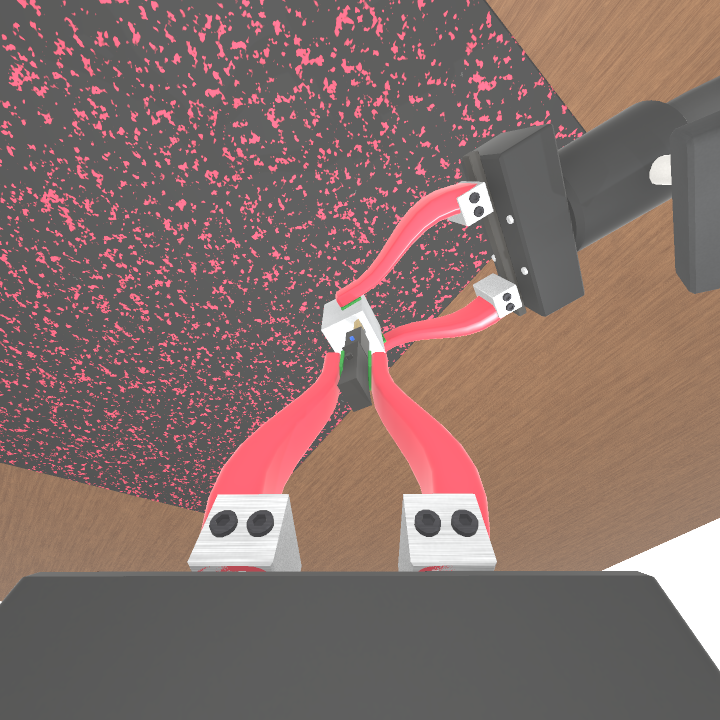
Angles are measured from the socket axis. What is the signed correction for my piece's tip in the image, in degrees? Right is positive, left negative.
-3°
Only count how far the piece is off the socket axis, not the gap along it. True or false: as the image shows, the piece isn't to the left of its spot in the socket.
False
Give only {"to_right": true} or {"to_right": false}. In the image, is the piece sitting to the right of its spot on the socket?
{"to_right": false}
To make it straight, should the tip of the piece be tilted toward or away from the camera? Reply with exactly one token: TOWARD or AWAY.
TOWARD
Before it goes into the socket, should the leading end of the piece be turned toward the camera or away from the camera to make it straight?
toward
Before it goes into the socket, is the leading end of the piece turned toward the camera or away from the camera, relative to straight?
away
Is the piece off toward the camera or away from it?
toward
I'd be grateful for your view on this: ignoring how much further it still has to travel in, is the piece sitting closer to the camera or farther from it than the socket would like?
closer
